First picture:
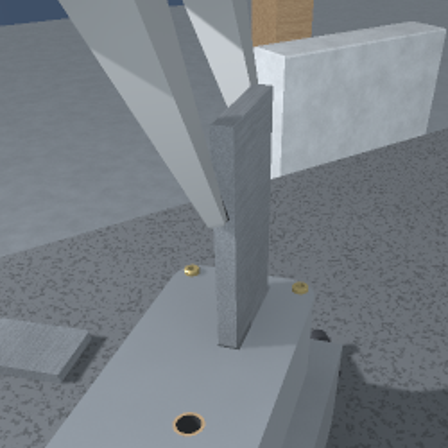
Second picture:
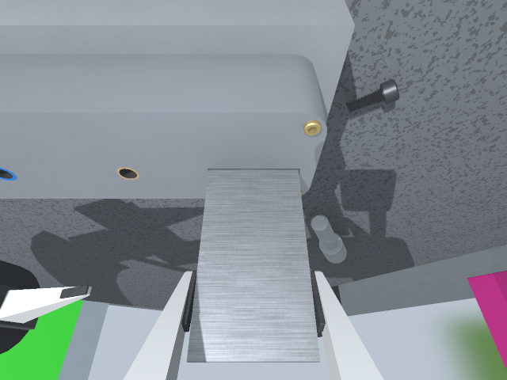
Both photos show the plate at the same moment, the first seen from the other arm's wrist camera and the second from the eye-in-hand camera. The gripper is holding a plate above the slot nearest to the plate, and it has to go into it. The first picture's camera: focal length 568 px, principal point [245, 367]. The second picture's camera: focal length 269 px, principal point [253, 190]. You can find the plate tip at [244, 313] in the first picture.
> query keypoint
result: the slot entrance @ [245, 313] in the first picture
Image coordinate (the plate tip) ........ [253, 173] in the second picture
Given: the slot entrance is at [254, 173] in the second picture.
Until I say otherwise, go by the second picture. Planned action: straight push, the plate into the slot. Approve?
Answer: Yes. It's lined up and straight, so push it straight in.
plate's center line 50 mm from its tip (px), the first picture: [244, 154]
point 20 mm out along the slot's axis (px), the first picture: [245, 257]
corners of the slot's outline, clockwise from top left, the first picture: [251, 282], [270, 286], [239, 350], [217, 345]
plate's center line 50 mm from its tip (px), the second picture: [253, 311]
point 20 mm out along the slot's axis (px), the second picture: [254, 219]
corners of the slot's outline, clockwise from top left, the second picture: [207, 168], [300, 168], [297, 178], [210, 178]
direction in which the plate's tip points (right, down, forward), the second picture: [0.00, -0.84, 0.55]
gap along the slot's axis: 0.2 mm
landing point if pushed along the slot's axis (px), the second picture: [253, 173]
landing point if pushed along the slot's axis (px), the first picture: [244, 314]
